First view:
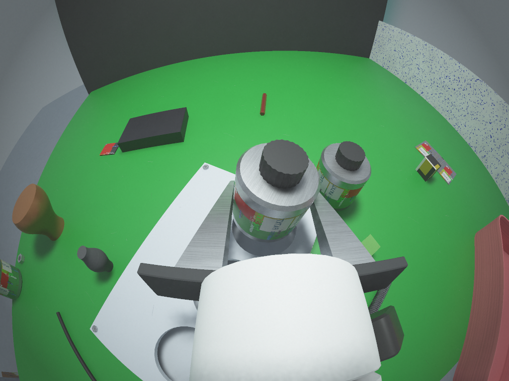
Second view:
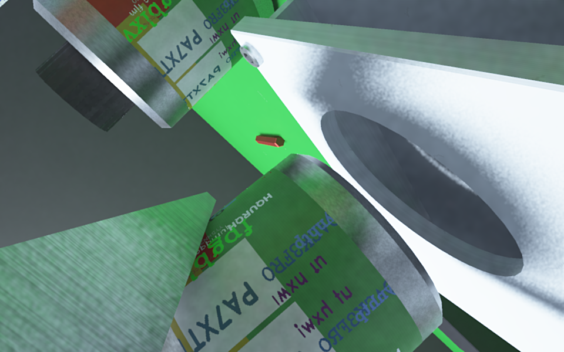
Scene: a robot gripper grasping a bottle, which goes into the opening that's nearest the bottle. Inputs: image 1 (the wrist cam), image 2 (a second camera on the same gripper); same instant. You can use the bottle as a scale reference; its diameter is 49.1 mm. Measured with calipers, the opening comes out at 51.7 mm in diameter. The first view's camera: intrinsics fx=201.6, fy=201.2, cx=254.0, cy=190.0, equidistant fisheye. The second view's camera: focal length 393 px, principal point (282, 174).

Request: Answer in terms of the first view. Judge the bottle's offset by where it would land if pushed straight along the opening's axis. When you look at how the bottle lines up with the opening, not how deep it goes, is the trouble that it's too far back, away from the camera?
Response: Yes

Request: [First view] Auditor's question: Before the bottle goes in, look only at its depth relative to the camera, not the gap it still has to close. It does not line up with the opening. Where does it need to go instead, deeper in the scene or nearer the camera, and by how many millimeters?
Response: Nearer the camera, 4.9 mm

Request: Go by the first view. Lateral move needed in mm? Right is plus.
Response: 0.8 mm

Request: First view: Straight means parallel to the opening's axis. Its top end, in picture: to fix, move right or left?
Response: left

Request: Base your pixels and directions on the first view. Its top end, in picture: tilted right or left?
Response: right

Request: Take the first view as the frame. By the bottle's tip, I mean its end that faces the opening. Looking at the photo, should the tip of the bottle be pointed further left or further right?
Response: It should be pointed further right.
